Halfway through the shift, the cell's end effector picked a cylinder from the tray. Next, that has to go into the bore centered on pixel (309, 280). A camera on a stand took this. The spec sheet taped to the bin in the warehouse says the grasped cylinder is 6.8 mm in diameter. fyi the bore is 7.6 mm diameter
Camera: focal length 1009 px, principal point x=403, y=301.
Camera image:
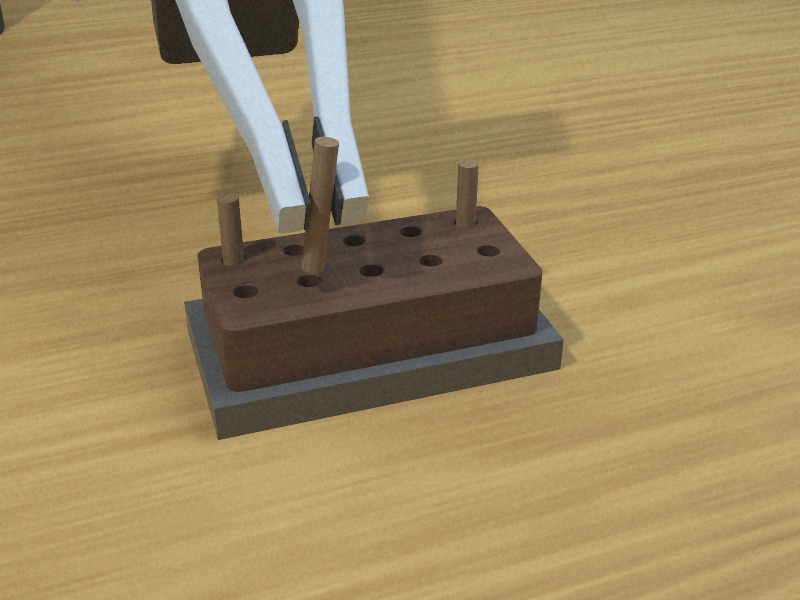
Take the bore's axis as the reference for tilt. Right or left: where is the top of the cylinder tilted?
right

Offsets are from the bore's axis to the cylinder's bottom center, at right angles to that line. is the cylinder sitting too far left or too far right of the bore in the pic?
too far right

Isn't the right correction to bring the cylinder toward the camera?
No
